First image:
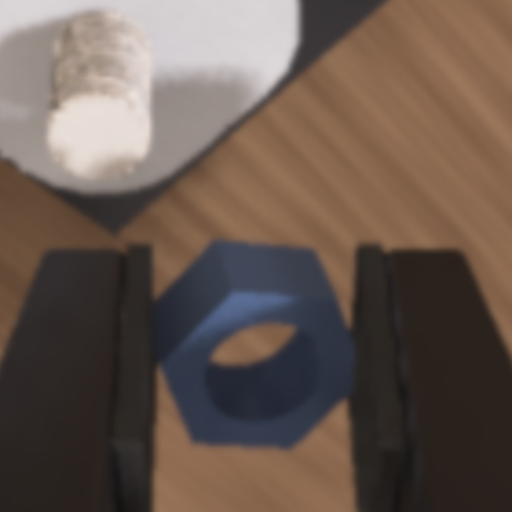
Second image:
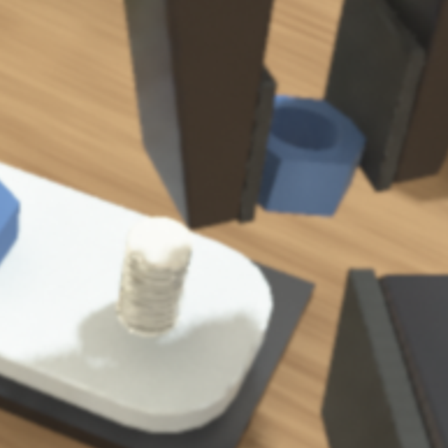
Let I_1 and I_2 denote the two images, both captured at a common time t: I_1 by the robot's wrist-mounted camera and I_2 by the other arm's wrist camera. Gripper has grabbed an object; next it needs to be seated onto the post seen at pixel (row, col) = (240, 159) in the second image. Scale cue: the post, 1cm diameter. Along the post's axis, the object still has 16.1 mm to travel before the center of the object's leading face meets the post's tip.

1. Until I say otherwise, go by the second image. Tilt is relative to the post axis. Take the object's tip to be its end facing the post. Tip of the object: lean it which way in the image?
Right
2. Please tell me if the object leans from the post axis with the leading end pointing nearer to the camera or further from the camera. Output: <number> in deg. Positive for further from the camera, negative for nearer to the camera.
-11.0
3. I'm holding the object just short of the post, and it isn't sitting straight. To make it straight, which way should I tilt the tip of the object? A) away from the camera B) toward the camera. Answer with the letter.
A
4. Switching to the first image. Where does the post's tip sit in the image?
(97, 140)
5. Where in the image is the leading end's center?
(243, 317)
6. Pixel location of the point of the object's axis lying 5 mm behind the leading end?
(255, 350)
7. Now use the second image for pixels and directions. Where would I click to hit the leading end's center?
(285, 180)
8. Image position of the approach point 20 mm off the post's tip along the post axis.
(175, 137)
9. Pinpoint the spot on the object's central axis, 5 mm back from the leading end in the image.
(295, 150)
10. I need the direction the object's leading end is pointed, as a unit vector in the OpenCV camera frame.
[-0.14, 0.78, 0.61]
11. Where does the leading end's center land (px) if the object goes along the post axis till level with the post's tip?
(266, 262)
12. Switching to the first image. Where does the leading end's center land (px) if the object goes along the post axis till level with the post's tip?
(236, 206)
